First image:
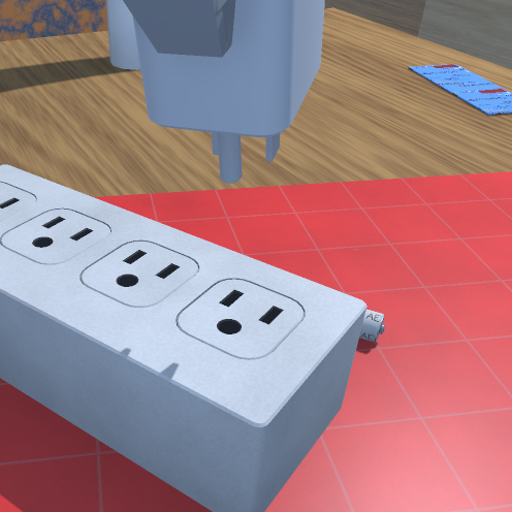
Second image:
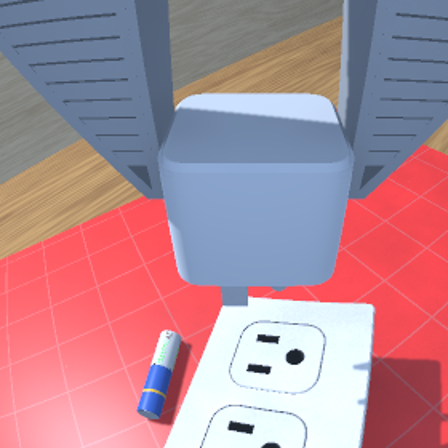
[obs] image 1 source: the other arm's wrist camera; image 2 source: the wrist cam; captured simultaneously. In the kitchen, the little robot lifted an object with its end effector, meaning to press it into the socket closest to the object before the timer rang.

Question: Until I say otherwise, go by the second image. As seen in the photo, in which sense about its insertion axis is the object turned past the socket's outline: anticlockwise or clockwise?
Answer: anticlockwise
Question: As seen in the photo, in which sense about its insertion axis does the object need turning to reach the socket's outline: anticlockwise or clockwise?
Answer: clockwise
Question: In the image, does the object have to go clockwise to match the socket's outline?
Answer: Yes.
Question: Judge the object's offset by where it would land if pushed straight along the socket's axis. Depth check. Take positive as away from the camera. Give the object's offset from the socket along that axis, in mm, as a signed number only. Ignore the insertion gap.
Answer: -3.5
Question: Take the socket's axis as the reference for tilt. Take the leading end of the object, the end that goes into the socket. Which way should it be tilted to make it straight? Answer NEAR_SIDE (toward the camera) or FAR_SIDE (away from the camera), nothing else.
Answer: NEAR_SIDE
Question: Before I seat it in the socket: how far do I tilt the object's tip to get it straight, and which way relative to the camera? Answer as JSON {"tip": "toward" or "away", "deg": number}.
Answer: {"tip": "toward", "deg": 5}
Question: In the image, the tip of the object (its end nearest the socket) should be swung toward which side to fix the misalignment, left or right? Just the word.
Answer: right
